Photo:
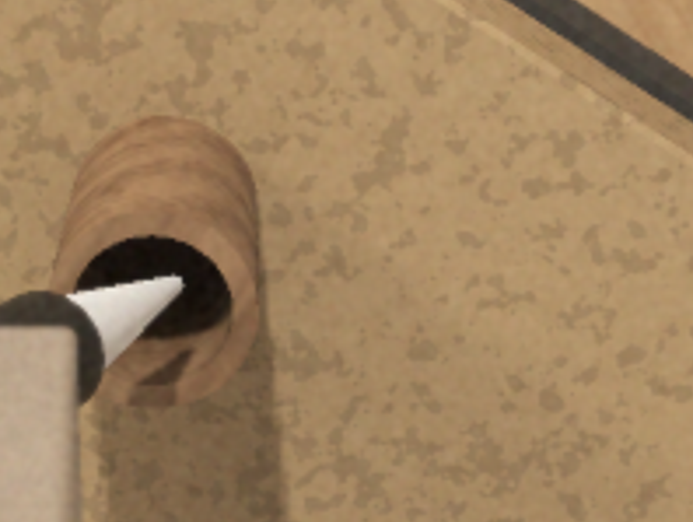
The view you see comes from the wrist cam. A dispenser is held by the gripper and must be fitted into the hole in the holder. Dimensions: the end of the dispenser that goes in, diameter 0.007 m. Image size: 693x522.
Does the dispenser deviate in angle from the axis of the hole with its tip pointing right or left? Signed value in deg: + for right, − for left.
20.2
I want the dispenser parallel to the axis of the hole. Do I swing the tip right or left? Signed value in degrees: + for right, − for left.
-20.2
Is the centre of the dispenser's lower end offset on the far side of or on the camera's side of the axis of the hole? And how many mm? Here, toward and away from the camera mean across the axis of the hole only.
2.6 mm to the camera's side
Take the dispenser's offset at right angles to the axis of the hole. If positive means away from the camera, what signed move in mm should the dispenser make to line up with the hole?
+2.6 mm
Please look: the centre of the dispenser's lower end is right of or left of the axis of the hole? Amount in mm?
1.5 mm right
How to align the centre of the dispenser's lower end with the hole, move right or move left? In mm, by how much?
1.5 mm left
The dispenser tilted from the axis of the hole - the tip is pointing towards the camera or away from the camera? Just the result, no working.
away
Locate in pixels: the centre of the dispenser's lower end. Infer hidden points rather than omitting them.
(174, 284)
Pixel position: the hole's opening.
(152, 311)
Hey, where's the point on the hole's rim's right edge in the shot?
(232, 320)
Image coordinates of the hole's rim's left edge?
(71, 302)
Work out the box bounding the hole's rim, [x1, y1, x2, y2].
[71, 235, 232, 385]
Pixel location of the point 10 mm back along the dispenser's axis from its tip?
(124, 311)
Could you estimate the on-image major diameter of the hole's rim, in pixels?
162
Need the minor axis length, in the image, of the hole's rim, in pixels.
149
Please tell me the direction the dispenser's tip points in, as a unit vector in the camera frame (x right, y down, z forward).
[0.33, -0.19, 0.93]
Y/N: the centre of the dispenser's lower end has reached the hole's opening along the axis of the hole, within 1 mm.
yes
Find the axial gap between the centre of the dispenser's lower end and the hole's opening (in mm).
0.4
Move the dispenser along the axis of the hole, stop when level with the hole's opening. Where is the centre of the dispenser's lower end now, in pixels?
(174, 282)
